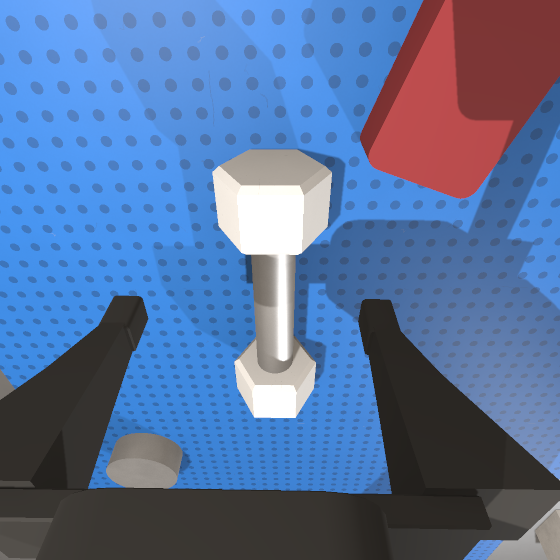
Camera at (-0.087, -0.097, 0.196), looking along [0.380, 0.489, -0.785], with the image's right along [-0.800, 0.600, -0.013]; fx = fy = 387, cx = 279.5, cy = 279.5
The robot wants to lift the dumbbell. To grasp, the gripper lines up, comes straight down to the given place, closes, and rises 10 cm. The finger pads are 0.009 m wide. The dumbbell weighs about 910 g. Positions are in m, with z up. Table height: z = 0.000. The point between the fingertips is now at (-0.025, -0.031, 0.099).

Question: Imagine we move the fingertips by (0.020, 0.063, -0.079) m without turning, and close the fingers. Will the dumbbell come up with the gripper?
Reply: Yes
